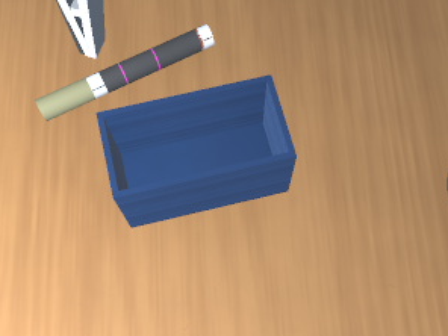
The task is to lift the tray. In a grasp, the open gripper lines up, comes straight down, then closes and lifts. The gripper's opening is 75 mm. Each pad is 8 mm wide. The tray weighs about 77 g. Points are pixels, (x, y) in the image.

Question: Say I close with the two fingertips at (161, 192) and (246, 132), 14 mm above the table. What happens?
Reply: A finger hits the tray on the way in.
